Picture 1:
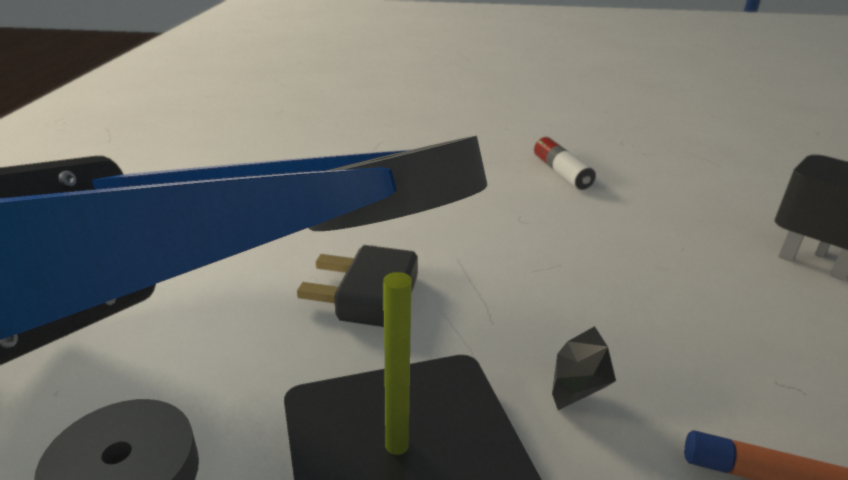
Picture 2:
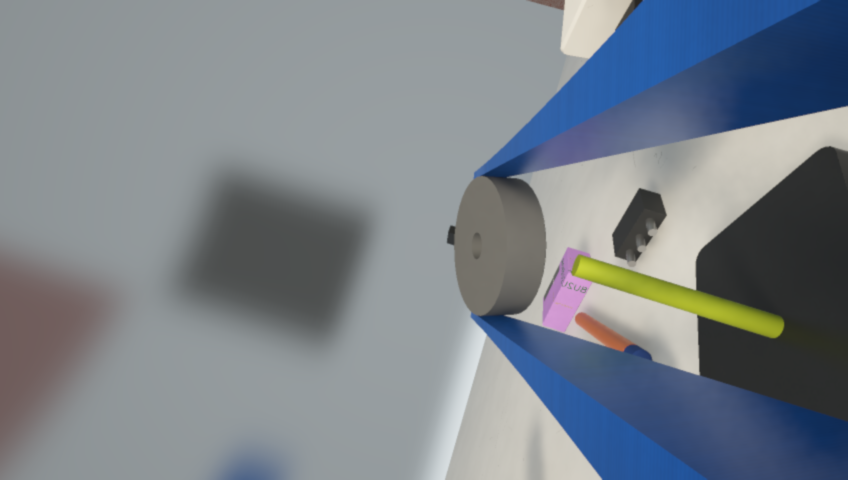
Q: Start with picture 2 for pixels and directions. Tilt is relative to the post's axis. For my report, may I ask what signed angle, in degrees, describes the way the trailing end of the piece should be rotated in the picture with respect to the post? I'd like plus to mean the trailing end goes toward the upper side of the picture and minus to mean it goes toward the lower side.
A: +15°
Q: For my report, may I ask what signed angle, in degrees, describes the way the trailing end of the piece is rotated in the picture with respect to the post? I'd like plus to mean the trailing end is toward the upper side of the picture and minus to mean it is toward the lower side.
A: -15°
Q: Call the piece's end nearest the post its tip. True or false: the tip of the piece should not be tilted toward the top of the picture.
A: True
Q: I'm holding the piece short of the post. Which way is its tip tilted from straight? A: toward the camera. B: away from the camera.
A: B
